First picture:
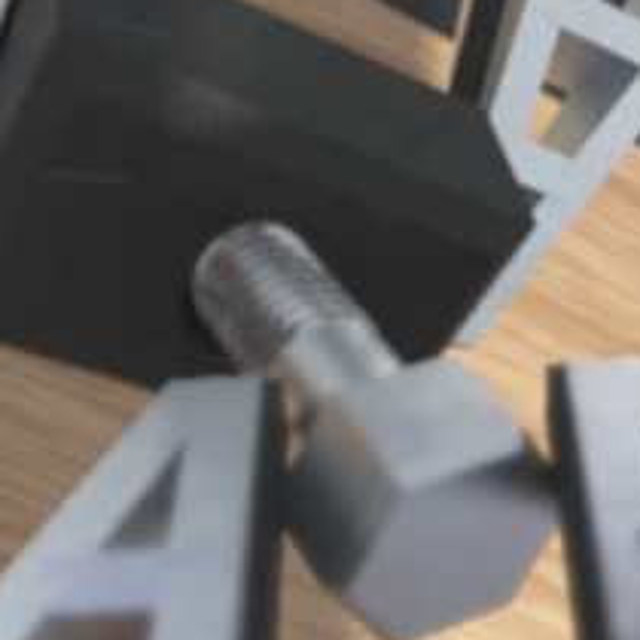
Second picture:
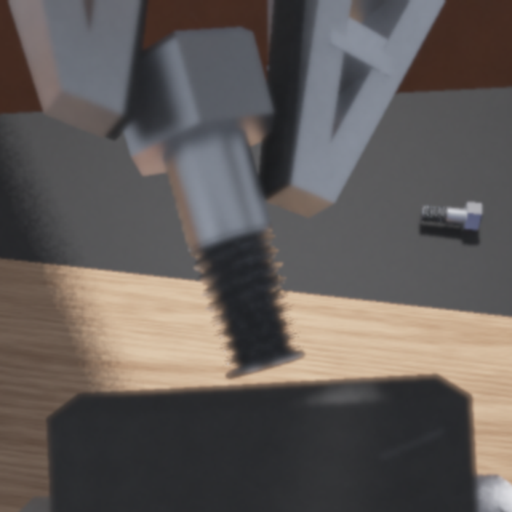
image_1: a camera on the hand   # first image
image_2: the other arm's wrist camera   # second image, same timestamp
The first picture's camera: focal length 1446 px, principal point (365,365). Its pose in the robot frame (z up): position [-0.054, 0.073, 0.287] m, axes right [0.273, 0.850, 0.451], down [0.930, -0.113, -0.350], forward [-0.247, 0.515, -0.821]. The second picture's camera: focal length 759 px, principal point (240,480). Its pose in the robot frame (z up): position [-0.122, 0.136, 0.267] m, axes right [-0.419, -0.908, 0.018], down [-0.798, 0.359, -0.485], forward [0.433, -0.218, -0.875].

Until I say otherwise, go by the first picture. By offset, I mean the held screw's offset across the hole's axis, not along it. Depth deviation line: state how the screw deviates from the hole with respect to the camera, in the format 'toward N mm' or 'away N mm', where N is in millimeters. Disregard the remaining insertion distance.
toward 6 mm

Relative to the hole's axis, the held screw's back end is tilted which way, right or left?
Right

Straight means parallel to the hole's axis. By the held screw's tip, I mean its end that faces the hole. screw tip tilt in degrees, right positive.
-17

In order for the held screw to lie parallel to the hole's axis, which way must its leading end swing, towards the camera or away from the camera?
Towards
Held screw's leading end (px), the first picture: (248,275)
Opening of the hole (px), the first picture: (251,320)
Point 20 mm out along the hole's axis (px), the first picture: (289,537)
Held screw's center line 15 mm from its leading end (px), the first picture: (350,408)
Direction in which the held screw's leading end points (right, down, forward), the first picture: [-0.44, -0.54, 0.71]
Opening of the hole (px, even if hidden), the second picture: (237,401)
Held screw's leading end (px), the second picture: (266,368)
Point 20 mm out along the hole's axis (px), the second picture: (228,201)
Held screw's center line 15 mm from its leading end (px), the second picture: (221,206)
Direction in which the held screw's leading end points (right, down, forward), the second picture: [0.28, 0.95, 0.16]
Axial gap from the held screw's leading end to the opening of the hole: 2 mm
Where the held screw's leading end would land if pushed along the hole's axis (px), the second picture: (267,393)
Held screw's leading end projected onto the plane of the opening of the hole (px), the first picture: (244,253)

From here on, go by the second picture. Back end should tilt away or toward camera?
away
